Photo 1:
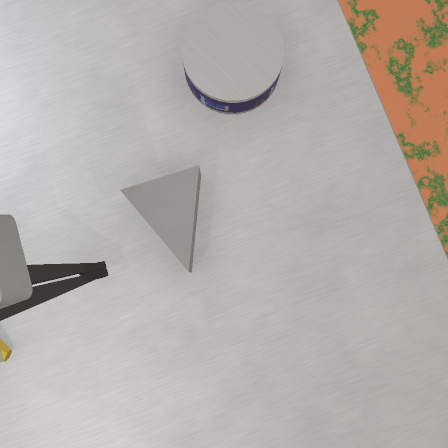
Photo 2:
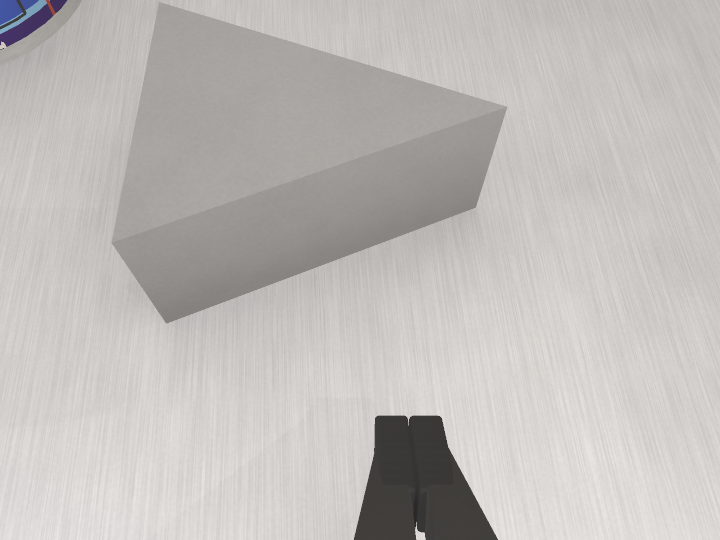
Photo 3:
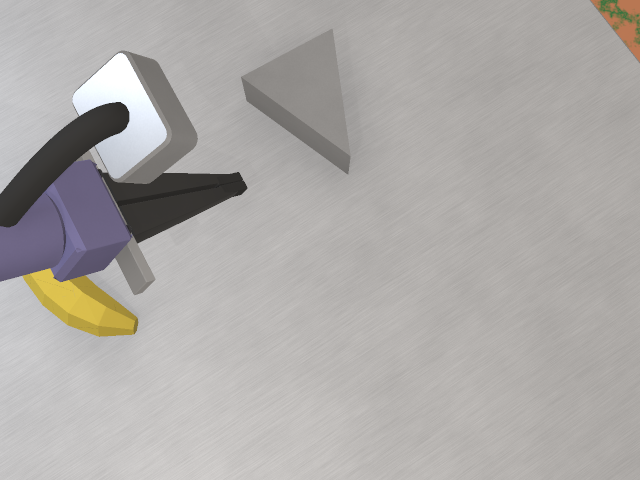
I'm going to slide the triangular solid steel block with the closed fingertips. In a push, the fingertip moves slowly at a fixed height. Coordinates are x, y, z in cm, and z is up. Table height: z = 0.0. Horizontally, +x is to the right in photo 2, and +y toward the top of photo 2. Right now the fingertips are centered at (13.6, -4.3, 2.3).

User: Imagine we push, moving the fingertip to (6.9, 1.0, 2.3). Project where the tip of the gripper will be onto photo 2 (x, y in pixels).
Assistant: (105, 195)

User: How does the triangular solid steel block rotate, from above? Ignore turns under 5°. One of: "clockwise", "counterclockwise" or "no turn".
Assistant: clockwise

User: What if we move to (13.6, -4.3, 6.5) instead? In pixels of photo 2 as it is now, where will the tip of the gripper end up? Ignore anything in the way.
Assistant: (433, 357)

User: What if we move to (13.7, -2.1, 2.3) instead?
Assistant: (411, 324)

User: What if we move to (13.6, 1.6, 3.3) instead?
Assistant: (401, 148)
